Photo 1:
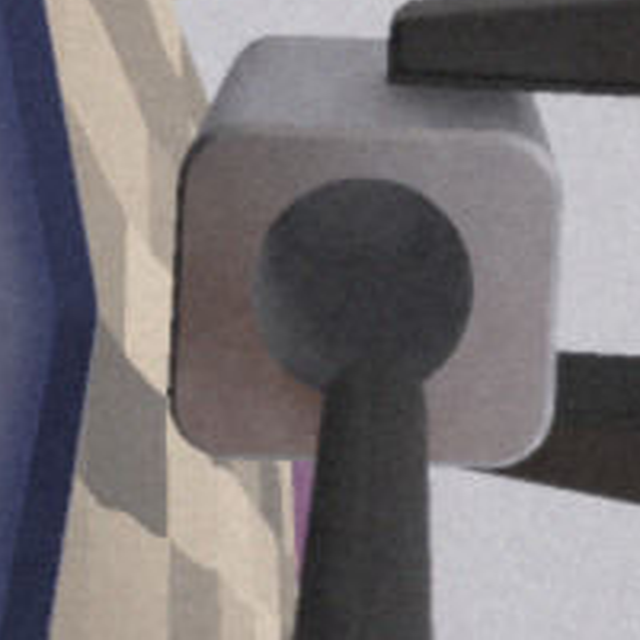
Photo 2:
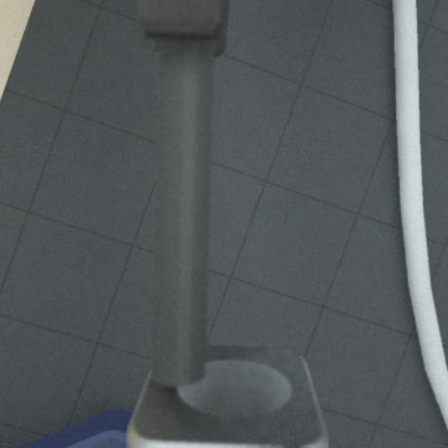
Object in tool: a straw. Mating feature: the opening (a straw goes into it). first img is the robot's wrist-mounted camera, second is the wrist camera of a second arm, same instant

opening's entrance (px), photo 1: (362, 288)
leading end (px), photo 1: (374, 412)
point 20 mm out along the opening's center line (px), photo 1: (353, 394)
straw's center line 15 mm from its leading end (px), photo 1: (369, 506)
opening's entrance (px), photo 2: (234, 385)
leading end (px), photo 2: (178, 372)
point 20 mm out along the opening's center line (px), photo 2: (238, 259)
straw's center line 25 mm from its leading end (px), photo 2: (182, 211)
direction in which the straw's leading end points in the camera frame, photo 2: [-0.03, 1.00, 0.03]
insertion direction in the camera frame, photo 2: [-0.03, 1.00, 0.03]
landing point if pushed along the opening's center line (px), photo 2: (177, 387)
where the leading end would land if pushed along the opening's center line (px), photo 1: (375, 399)
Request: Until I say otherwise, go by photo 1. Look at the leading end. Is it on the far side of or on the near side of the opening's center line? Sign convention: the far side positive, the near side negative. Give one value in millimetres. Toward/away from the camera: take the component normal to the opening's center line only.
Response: 8.7
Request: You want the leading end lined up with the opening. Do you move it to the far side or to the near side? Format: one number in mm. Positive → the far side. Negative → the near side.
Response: -8.7
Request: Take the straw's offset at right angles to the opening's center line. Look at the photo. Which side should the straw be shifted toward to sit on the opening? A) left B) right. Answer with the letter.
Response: A
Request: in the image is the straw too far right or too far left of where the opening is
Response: too far right
